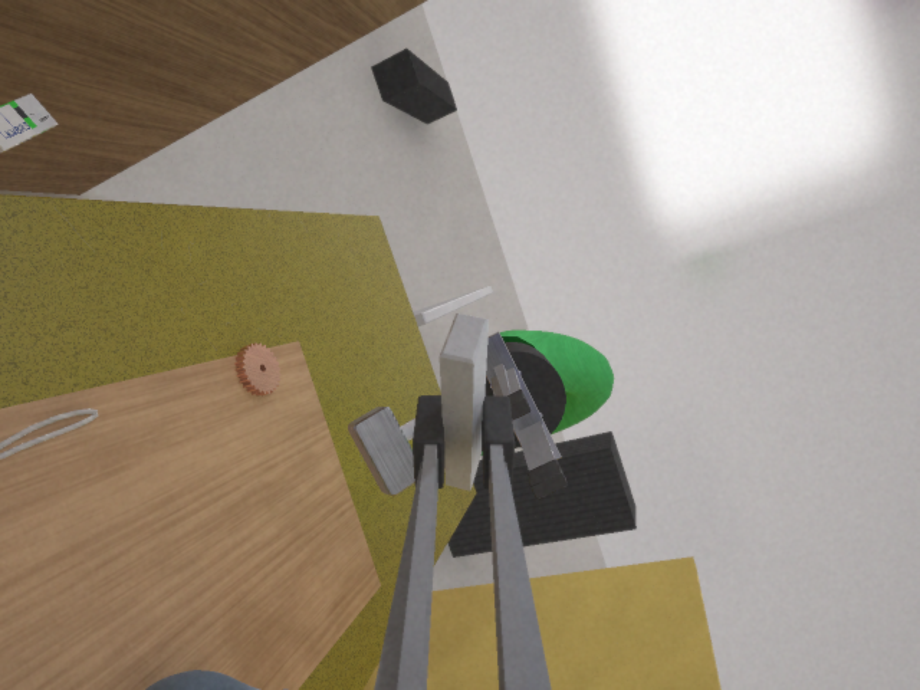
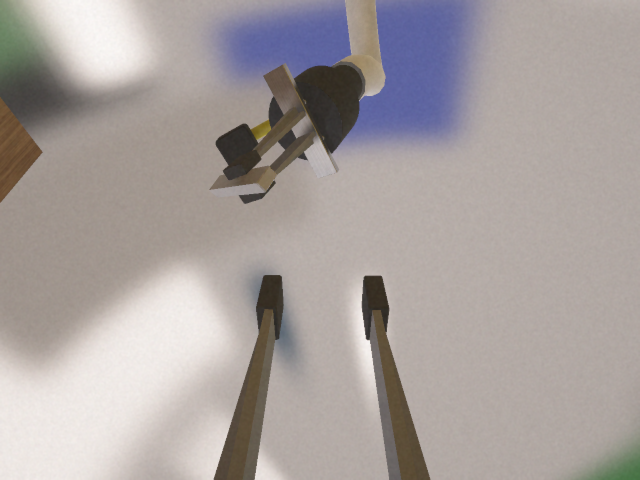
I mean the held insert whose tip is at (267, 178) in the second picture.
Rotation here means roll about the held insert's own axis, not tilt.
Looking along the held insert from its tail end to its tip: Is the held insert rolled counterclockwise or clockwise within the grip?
clockwise
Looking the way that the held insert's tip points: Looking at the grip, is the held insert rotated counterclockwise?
no
